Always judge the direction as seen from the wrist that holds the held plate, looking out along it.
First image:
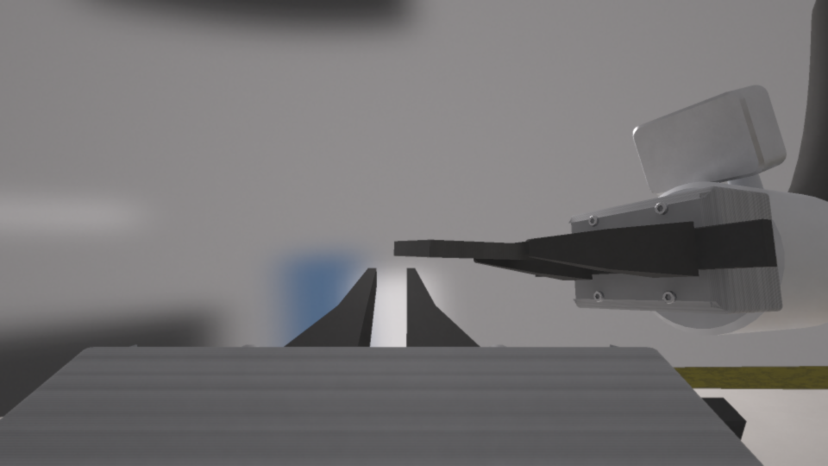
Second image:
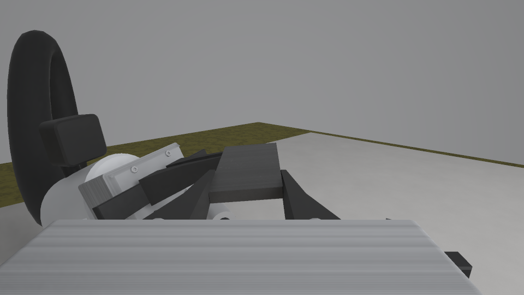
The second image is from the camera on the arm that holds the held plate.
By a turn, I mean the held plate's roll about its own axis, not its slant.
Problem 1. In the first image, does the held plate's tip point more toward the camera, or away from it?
Toward
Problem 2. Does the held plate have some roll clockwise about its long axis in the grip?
No
